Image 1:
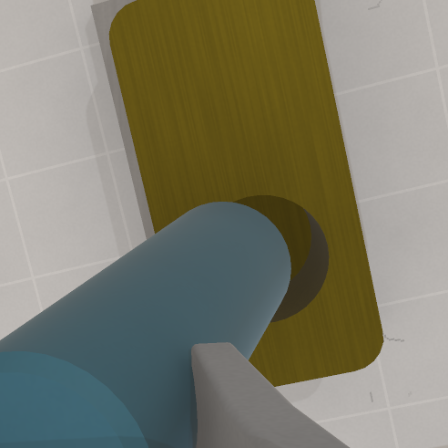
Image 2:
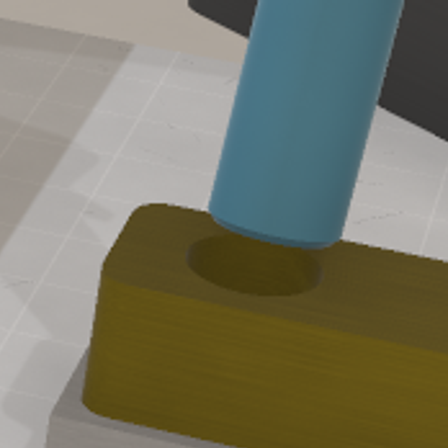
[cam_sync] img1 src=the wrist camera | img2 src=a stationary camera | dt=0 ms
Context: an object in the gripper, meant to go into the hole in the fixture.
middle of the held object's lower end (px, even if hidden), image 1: (224, 265)
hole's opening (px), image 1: (261, 260)
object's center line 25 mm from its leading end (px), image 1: (203, 287)
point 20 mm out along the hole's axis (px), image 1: (268, 276)
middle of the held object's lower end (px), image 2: (272, 230)
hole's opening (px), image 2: (254, 264)
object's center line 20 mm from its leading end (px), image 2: (294, 145)
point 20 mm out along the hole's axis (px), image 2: (269, 183)
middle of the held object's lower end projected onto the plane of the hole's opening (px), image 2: (268, 251)
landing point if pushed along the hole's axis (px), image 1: (223, 261)
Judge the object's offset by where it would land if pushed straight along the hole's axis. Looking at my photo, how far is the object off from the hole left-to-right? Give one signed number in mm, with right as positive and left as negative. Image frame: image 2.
+2.6 mm
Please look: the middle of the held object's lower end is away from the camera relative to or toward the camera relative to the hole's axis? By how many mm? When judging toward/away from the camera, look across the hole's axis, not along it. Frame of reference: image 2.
away, 8.5 mm
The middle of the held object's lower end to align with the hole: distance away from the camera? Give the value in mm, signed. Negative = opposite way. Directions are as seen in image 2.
-8.5
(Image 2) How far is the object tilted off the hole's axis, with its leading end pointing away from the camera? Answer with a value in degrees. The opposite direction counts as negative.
-12
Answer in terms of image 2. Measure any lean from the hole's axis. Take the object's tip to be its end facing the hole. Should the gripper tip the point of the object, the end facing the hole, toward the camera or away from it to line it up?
Away from it
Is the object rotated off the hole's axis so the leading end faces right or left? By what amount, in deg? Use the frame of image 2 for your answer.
left, 3 deg
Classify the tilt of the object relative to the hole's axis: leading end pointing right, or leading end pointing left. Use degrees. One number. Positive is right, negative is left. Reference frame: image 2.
-3
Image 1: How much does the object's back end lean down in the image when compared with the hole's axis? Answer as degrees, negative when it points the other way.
1
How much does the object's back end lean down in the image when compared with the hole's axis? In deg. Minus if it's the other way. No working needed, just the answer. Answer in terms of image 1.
1
